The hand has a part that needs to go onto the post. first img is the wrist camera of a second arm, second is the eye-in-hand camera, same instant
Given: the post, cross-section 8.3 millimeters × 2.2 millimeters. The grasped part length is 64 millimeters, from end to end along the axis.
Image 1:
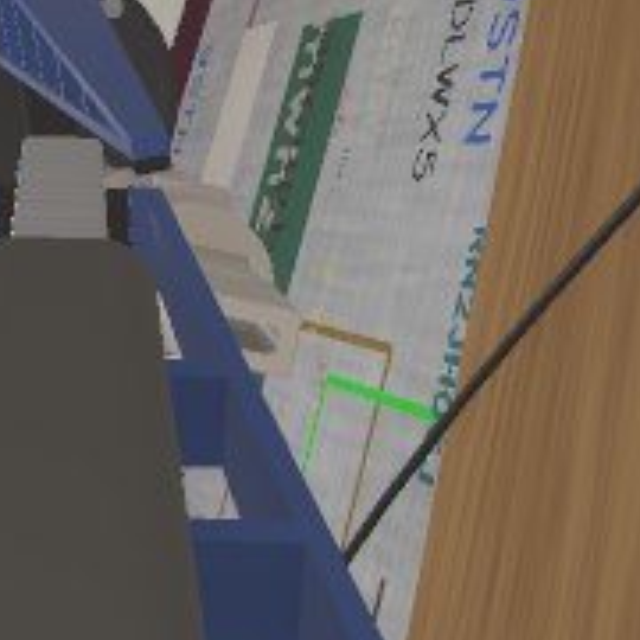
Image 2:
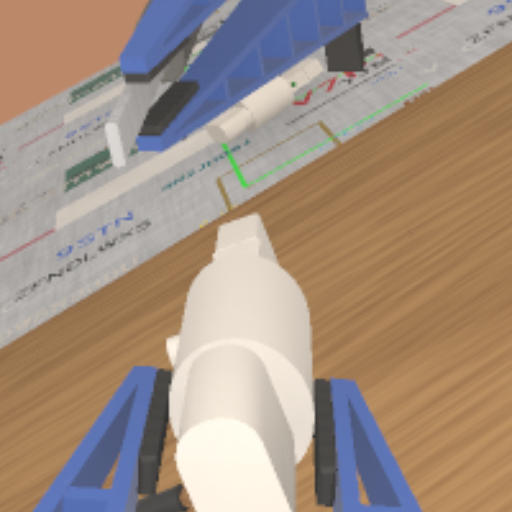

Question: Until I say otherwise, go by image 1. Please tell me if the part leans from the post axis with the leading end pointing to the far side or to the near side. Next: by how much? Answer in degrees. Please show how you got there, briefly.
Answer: Leading end at (239, 334)
10 mm back along its center line: (217, 308)
If it were straight, that would be at (230, 299)
The difference has a component of 6.4 px to the far side
At about 8.83 px/mm, that's 6.4 / 8.83 = 0.7 mm
Its rear end leans asin(0.7 / 10) = 4° that way, so its leading end points to the near side
So: near side, 4 degrees
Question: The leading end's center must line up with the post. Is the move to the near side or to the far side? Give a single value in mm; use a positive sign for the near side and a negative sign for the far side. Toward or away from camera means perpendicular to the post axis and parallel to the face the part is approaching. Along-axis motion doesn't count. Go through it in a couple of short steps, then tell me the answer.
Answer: Image 1: leading end at (239, 334), post at (62, 148)
Image 2: leading end at (252, 253), post at (115, 145)
Let g be the gap along the axis, d the offset away from image 1's camera, and s the offset to the right in image 1
s ≈ 15.7 mm
In image 1 it looks -18.6 mm out along the axis: 0.27 g - 0.95 d + 0.17 s = -18.6
In image 2 it looks 7.0 mm out along the axis: 0.51 g - 0.34 d + 0.79 s = 7.0
Solving: g = 5.3 mm, d = 23.9 mm
So: 23.9
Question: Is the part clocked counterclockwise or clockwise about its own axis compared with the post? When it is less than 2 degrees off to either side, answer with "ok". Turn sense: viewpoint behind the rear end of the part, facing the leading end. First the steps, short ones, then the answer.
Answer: Across its leading end, its midline runs from (232, 367) to (246, 300)
Matched to the post, that would run from (239, 368) to (239, 299)
So it's rolled about 12° counterclockwise
So: counterclockwise
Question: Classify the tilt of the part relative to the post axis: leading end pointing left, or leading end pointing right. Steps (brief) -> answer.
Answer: Leading end at (239, 334)
10 mm back along its center line: (217, 308)
If it were straight, that would be at (230, 299)
The difference has a component of 14.3 px left
At about 8.81 px/mm, that's 14.3 / 8.81 = 1.6 mm
Its rear end leans asin(1.6 / 10) = 9° that way, so its leading end points right
So: right
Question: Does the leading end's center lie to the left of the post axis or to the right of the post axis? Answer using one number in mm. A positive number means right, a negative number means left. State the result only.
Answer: 15.7
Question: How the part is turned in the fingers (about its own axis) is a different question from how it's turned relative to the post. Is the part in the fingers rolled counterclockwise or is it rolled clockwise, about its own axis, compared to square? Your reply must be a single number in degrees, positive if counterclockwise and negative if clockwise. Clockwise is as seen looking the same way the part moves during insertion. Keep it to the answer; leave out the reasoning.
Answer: 24
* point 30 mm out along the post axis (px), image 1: (64, 80)
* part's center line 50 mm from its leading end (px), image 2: (240, 423)
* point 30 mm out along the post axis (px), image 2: (69, 244)
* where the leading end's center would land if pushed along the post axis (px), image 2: (255, 235)
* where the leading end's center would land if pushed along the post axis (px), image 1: (244, 354)
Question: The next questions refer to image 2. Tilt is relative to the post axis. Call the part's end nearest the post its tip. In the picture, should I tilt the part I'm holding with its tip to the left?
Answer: No
